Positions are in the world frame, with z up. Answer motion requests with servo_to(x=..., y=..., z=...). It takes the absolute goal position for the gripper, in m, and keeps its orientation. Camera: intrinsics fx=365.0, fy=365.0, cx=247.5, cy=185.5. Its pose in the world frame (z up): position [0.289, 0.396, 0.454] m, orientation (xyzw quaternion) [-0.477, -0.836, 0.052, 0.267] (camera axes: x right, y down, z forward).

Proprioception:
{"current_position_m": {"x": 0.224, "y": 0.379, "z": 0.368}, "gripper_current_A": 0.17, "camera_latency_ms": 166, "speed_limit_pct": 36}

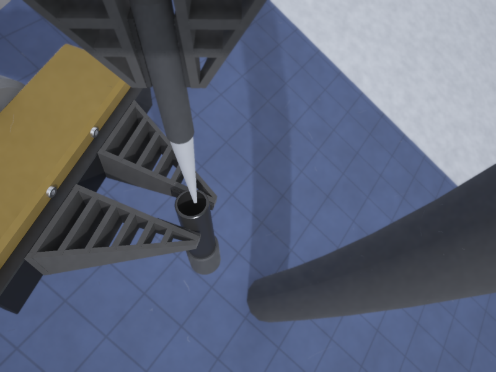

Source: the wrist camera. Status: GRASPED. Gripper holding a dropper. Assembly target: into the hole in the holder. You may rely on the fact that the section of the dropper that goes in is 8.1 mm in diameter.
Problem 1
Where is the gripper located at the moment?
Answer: {"x": 0.224, "y": 0.379, "z": 0.368}

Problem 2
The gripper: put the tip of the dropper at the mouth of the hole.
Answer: servo_to(x=0.225, y=0.378, z=0.367)
